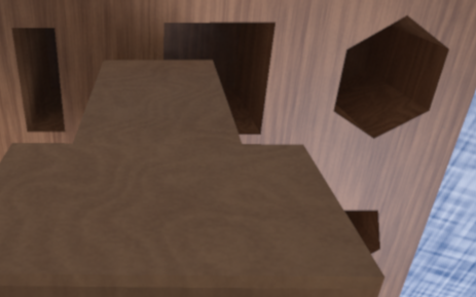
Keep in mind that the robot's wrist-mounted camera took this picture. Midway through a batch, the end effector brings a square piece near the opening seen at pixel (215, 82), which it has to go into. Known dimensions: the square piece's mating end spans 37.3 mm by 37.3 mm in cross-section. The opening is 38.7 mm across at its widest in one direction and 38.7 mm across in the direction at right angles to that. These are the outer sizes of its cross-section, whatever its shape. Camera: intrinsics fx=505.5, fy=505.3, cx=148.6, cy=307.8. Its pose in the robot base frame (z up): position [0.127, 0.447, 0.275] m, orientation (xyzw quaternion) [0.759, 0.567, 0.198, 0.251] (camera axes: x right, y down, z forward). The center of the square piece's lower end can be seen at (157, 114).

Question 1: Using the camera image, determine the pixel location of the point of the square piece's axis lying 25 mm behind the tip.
(157, 138)
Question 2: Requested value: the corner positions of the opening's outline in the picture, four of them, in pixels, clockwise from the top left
(163, 22), (275, 22), (260, 134), (162, 135)
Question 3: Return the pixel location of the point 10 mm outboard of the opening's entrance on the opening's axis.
(218, 89)
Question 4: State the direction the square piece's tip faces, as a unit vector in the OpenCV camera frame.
[0.02, -0.62, 0.79]
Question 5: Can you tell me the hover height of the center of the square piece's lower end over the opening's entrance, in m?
0.007
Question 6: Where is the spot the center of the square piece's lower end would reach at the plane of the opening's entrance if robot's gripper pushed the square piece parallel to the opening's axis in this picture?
(156, 108)
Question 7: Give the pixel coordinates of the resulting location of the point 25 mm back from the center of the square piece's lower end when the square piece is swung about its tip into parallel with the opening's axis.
(159, 137)
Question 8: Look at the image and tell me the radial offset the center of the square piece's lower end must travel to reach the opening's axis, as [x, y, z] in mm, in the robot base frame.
[-3.0, 23.2, 0.0]
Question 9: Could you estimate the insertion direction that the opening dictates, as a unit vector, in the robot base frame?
[0.00, 0.00, -1.00]
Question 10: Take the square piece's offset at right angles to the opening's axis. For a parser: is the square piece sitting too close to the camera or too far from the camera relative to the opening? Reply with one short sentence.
It is too far from the camera.
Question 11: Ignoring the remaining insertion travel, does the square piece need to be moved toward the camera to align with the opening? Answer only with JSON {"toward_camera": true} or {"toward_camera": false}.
{"toward_camera": true}
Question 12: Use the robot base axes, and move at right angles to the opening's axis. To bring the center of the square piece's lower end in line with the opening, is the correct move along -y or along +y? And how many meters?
0.023 m +y
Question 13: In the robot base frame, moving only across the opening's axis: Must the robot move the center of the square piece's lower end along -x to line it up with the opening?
yes
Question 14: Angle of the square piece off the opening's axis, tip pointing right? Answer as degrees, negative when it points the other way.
2
